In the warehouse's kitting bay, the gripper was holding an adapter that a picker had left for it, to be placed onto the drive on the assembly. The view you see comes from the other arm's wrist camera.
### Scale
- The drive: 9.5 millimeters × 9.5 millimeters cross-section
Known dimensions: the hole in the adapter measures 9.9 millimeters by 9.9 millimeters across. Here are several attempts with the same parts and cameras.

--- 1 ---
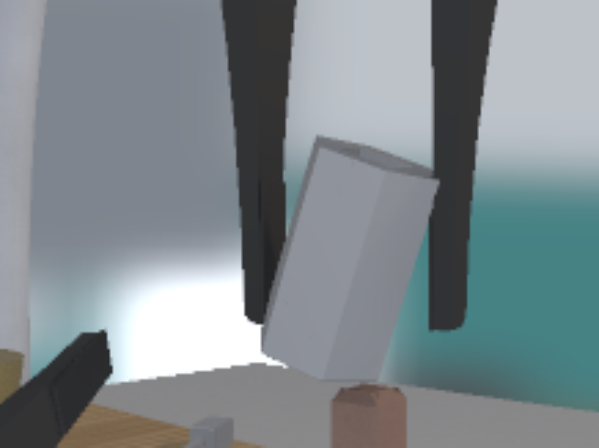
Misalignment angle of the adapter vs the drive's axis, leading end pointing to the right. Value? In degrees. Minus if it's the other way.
-15

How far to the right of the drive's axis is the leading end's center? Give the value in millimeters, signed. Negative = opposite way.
-9
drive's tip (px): (369, 387)

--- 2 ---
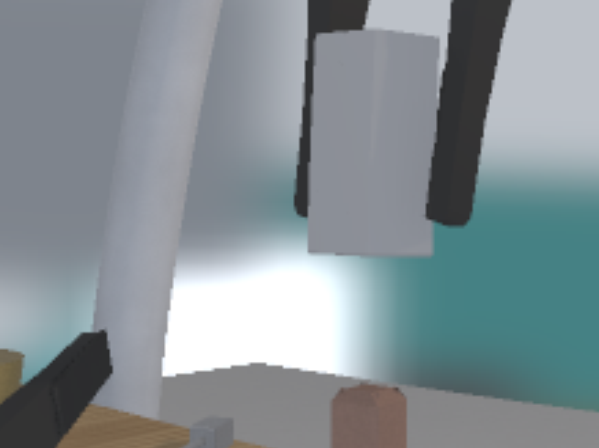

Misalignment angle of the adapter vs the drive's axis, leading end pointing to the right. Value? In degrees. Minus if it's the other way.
0

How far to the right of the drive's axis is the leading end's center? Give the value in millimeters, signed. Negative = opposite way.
0
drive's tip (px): (369, 387)

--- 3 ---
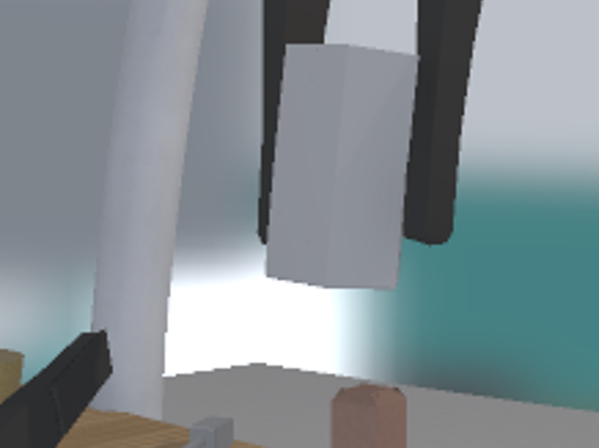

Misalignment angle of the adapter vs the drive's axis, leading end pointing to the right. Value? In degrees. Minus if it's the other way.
-4

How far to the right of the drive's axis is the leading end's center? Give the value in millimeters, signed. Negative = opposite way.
-6
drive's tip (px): (369, 387)

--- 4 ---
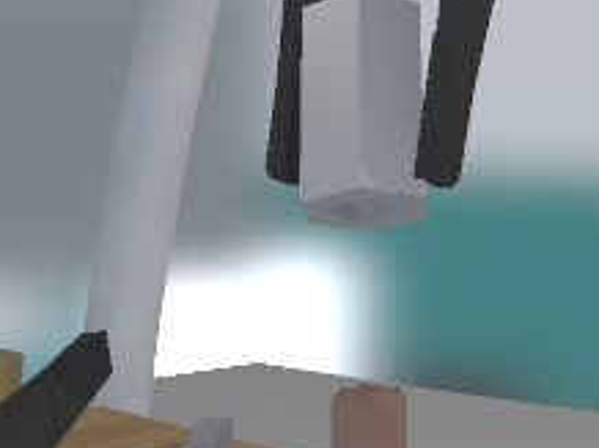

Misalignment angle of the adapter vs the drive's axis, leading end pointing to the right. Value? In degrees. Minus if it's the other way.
+3

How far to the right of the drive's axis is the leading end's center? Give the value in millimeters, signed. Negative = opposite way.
-1
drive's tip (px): (369, 387)

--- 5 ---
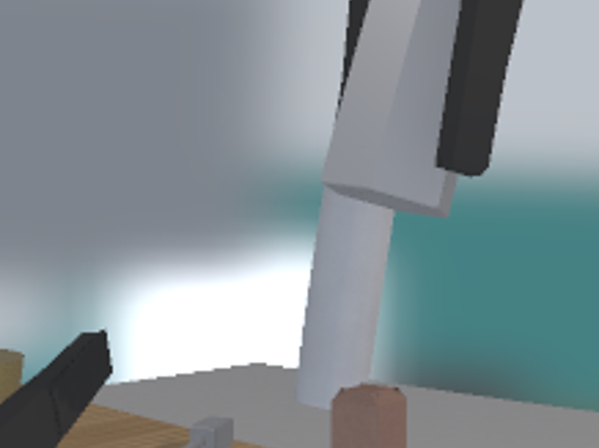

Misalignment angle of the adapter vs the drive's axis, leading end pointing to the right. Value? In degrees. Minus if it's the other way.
-12

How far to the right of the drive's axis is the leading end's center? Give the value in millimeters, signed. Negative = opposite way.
+2
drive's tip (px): (369, 387)

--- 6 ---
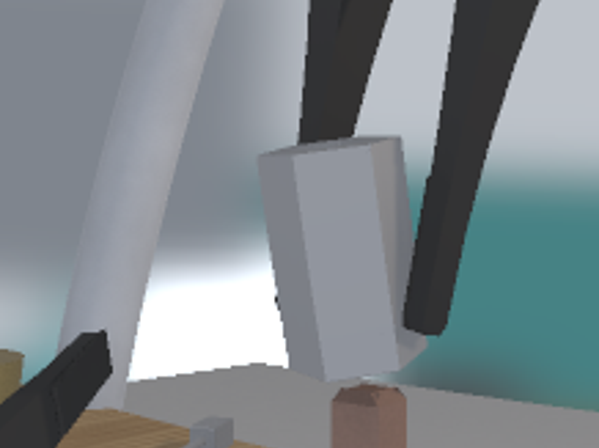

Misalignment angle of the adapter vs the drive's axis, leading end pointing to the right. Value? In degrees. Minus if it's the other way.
+9

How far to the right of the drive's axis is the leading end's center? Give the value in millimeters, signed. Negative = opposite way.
-2
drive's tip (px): (369, 387)

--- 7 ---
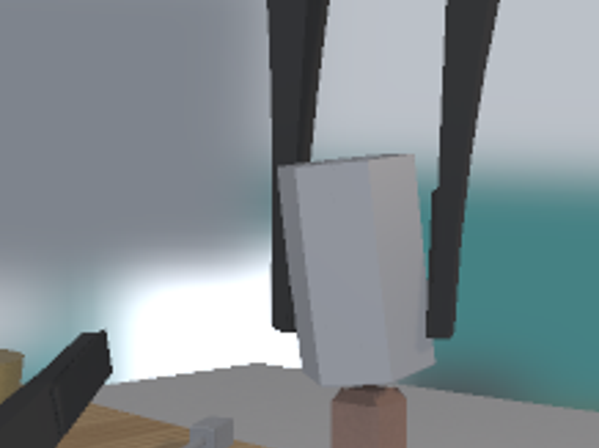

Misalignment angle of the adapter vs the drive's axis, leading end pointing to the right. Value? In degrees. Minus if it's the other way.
+7

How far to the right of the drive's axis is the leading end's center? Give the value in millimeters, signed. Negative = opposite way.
0
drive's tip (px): (369, 387)
